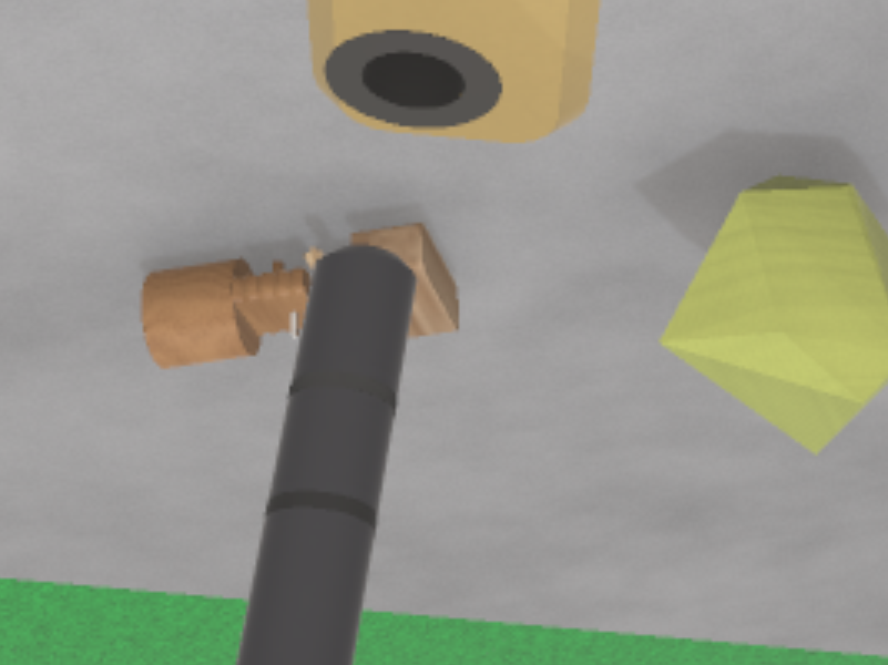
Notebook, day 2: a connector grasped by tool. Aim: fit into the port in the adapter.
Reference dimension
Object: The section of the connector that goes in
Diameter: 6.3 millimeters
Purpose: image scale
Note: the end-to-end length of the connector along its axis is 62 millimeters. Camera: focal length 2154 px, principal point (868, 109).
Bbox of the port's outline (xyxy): [362, 51, 465, 108]
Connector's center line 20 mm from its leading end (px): (312, 569)
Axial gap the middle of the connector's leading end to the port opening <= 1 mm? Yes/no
No
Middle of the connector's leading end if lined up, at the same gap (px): (387, 262)
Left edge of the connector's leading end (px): (332, 256)
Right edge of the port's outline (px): (465, 87)
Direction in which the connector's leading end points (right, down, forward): [0.04, -0.85, 0.53]
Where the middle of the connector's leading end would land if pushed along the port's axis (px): (395, 79)
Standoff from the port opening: 13.7 mm
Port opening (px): (413, 80)
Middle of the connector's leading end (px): (368, 261)
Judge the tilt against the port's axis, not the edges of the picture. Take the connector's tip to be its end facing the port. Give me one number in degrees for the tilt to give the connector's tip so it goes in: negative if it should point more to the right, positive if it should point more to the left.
+2°
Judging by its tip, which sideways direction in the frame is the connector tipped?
Right
